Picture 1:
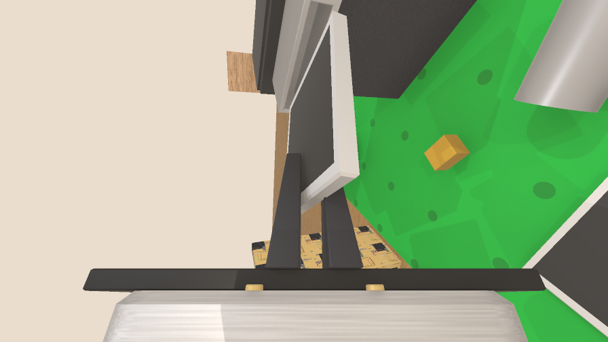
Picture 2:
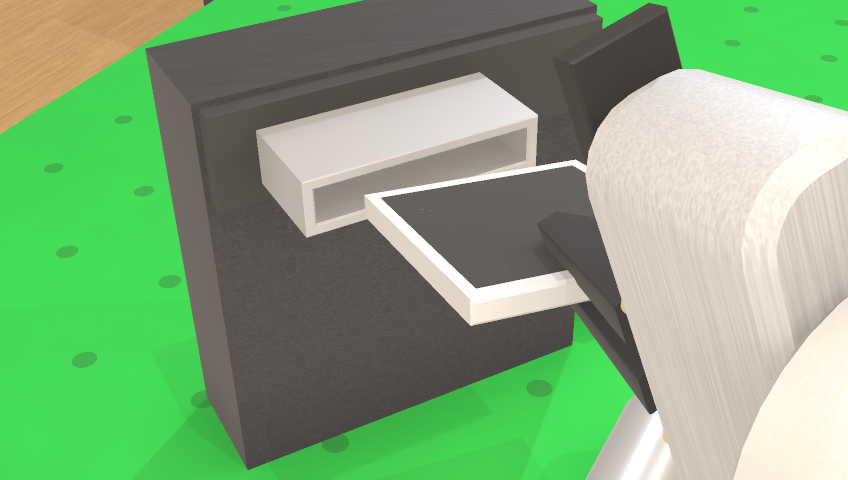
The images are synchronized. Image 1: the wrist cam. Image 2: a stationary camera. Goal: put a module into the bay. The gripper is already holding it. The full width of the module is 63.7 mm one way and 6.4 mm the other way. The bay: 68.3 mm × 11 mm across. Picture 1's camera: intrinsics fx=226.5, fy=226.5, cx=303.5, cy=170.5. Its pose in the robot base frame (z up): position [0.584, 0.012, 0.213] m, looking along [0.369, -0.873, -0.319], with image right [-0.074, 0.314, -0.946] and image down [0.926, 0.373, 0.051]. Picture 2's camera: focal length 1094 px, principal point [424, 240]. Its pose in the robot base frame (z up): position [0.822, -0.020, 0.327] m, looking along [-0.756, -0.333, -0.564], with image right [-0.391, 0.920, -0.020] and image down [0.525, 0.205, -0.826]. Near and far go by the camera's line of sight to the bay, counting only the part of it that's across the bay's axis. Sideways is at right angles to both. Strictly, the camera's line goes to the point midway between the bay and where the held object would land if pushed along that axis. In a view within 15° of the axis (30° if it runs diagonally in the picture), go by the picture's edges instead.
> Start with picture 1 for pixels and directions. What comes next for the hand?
Tilt the module's tail end 13° to the right, pivoting on its leading end. Turn it 4° anticlockwise, as seen from its tail end. Move the module 3.9 mm to the left and 7.0 mm away from the viewer. Then guide it straight in.
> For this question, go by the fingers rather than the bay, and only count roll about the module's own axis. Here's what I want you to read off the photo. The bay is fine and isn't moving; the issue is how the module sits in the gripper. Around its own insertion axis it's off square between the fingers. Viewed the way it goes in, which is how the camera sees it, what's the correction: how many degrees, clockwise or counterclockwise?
19 degrees counterclockwise
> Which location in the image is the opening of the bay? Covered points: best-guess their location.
[303, 68]
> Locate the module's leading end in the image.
[311, 70]
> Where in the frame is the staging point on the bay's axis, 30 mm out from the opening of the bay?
[315, 106]
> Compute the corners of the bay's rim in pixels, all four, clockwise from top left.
[311, 2], [333, 6], [299, 110], [284, 109]
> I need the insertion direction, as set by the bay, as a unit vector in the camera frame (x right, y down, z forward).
[-0.20, -0.87, 0.45]
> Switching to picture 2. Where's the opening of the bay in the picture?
[426, 175]
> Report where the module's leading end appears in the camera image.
[472, 186]
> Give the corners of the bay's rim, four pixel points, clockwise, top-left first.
[314, 190], [528, 128], [527, 161], [317, 224]
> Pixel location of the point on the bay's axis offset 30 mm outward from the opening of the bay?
[480, 225]
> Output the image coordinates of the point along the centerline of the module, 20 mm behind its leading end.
[502, 209]
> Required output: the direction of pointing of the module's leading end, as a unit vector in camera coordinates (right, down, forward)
[-0.36, -0.34, 0.87]
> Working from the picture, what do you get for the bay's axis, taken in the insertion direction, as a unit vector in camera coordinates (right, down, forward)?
[-0.48, -0.49, 0.73]
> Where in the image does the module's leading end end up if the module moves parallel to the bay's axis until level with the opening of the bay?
[450, 167]
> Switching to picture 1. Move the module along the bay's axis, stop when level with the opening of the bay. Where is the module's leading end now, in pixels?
[307, 56]
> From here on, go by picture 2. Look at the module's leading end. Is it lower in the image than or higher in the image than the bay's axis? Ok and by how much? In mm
6.3 mm higher
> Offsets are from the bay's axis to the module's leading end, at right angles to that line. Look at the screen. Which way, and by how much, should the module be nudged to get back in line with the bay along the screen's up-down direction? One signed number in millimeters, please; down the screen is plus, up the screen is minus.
+6.3 mm
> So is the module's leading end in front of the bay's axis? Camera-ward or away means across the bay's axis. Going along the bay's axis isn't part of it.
No
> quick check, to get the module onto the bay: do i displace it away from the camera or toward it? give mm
toward the camera, 4.9 mm
